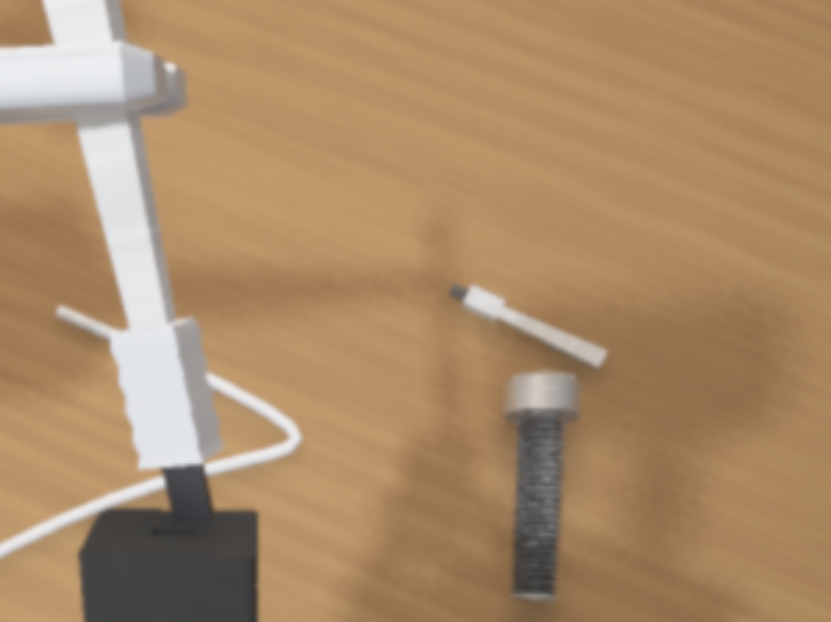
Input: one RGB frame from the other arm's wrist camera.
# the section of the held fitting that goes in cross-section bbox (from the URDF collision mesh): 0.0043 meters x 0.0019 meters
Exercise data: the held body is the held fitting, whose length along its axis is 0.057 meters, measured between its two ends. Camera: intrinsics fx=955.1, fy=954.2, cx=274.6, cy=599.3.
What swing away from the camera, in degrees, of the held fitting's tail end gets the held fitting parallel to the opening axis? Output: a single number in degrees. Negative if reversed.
-3.1
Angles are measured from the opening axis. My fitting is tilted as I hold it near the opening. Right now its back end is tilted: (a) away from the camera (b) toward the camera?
a
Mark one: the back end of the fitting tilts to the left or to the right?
left
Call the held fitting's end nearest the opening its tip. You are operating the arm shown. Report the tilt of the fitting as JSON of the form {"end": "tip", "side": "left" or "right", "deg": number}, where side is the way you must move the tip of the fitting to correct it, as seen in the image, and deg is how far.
{"end": "tip", "side": "left", "deg": 10.4}
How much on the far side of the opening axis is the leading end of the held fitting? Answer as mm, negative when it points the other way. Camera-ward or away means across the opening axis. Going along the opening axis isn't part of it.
0
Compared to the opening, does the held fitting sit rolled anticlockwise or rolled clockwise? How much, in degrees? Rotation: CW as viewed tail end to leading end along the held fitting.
Unclear from this view: probably between 44.0° clockwise and 14.0° clockwise. A closer look or another angle would help.
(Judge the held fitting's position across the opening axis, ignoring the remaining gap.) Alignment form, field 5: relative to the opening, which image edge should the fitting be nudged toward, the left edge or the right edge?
Left edge
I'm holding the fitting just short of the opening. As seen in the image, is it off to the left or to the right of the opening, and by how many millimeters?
To the right, 2 mm
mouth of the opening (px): x=173, y=531
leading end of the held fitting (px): x=195, y=517
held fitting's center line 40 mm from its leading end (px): x=97, y=68
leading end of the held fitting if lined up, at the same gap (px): x=172, y=517
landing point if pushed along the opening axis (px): x=196, y=531
